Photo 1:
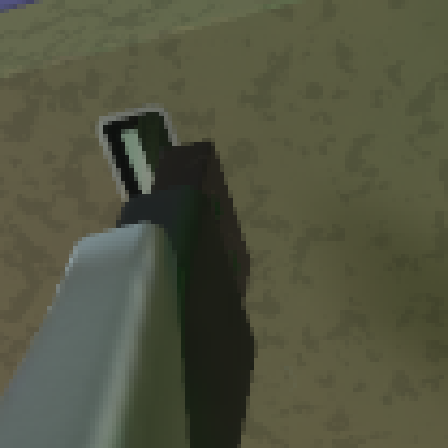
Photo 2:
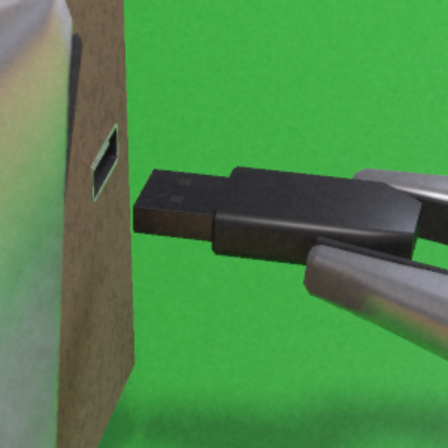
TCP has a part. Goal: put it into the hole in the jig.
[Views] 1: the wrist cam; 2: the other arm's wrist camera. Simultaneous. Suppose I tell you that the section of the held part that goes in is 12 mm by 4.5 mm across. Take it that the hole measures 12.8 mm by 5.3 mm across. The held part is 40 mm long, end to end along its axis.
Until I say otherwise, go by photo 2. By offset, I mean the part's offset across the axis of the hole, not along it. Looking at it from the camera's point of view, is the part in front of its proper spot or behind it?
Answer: behind
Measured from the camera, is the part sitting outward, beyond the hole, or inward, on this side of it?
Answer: Outward
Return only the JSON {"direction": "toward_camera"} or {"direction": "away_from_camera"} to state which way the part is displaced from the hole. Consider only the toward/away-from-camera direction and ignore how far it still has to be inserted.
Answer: {"direction": "away_from_camera"}
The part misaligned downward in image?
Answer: Yes
